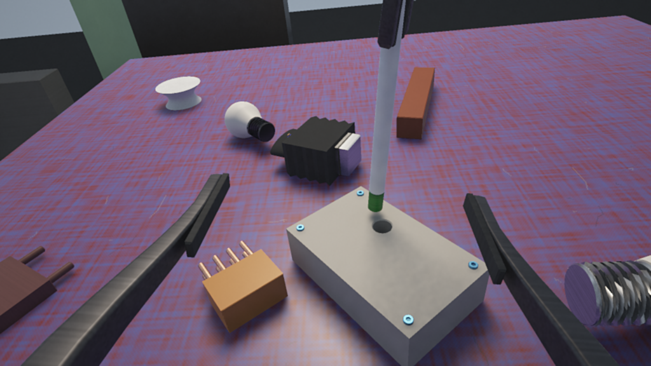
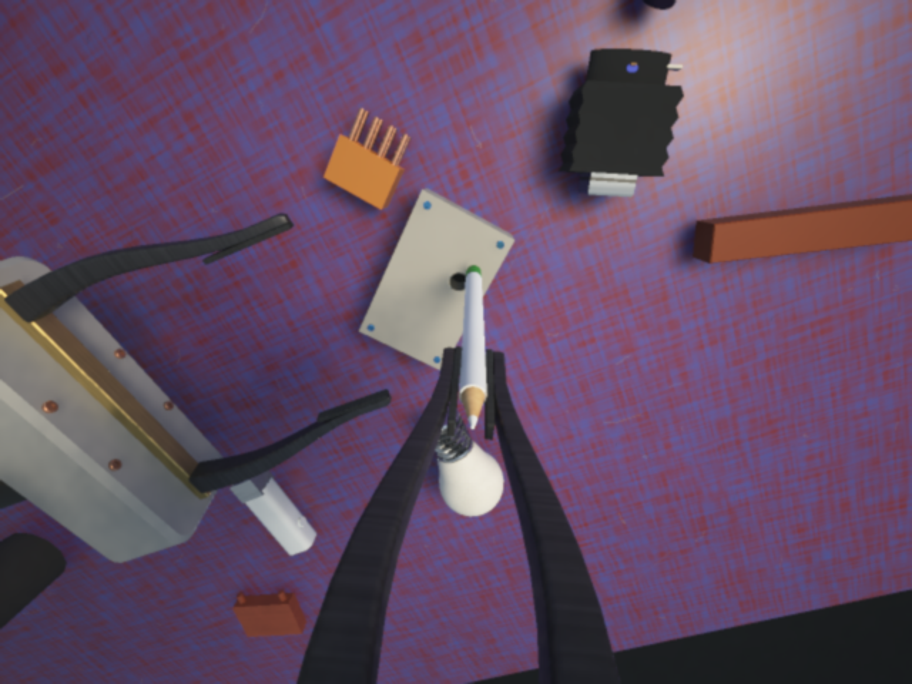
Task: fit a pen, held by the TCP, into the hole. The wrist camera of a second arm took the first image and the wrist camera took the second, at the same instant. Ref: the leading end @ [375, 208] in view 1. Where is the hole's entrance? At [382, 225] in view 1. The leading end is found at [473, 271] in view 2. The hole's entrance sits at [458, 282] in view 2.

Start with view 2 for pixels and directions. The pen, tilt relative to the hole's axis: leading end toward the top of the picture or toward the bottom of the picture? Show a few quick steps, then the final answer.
Leading end at [473, 271]
50 mm back along its center line: [473, 308]
If it were straight, that would be at [473, 298]
The difference has a component of 10.7 px toward the bottom of the picture
At about 2.31 px/mm, that's 10.7 / 2.31 = 4.6 mm
Its back end leans asin(4.6 / 50) = 5° that way, so its leading end points toward the top of the picture
Answer: Up
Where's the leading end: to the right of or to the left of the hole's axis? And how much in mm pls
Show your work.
Leading end at [473, 271], hole at [458, 282]
Gap along the axis ≈ 3.5 mm
Pushed straight in, it lands at [473, 270]
Its miss has a component of 15.0 px to the right
Scale that way ≈ 1.85 px/mm
Offset = 15.0 / 1.85 = 8.1 mm
Answer: Right, 8.1 mm
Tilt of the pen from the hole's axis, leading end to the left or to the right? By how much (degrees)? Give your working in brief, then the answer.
Leading end at [473, 271]
50 mm back along its center line: [473, 308]
If it were straight, that would be at [473, 298]
The difference has a component of 0.4 px to the right
At about 2.4 px/mm, that's 0.4 / 2.4 = 0.2 mm
Its back end leans asin(0.2 / 50) = 0° that way
Answer: 0°
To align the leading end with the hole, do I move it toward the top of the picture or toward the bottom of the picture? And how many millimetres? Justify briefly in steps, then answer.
Leading end at [473, 271], hole at [458, 282]
Gap along the axis ≈ 3.5 mm
Pushed straight in, it lands at [473, 270]
Its miss has a component of 12.2 px toward the top of the picture
Scale that way ≈ 1.83 px/mm
Offset = 12.2 / 1.83 = 6.7 mm
Answer: Down, 6.7 mm
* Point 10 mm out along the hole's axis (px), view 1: [382, 211]
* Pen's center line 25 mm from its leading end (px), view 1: [378, 170]
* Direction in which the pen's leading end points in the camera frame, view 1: [0.00, 0.79, 0.61]
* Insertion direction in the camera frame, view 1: [0.09, 0.81, 0.58]
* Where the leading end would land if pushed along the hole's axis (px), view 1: [375, 213]
